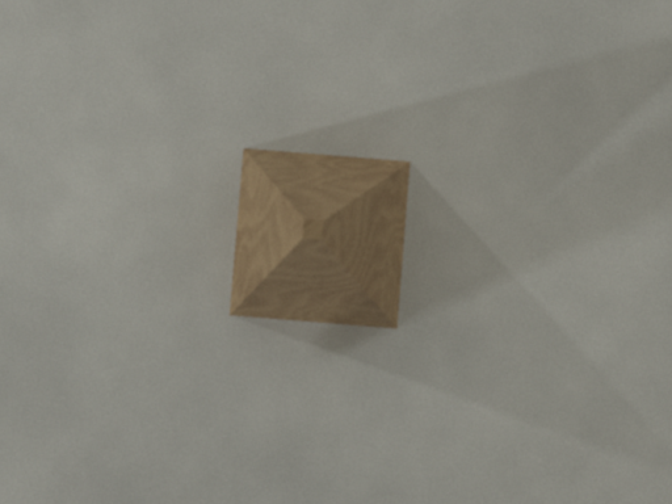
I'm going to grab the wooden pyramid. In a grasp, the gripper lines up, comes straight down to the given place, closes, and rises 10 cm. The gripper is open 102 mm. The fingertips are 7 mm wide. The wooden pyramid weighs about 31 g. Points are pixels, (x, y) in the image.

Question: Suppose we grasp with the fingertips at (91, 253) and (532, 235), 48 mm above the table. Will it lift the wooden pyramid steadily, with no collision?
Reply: Yes.
